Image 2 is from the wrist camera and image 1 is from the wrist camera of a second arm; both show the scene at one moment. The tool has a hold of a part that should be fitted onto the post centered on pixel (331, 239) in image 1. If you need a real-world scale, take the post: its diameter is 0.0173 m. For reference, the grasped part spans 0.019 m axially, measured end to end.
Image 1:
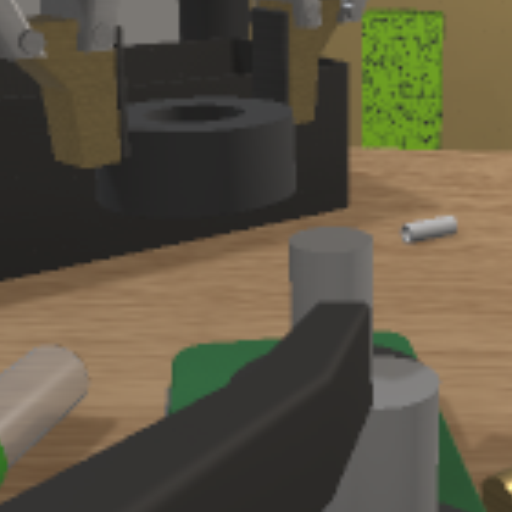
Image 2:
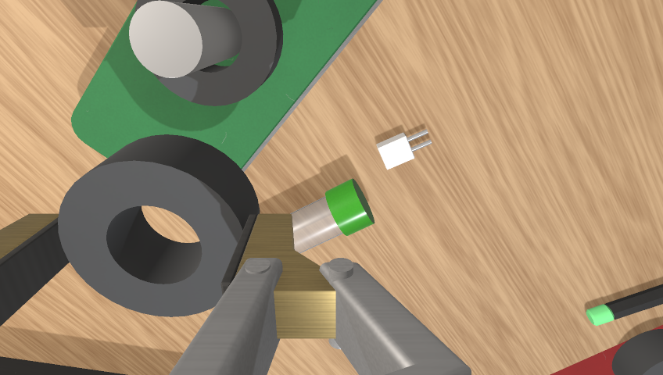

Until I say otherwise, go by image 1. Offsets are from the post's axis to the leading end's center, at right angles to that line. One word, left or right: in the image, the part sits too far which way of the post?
left
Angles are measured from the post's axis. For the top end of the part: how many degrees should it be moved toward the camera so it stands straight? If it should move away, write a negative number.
+2°
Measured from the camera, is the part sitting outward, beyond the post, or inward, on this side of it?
Outward
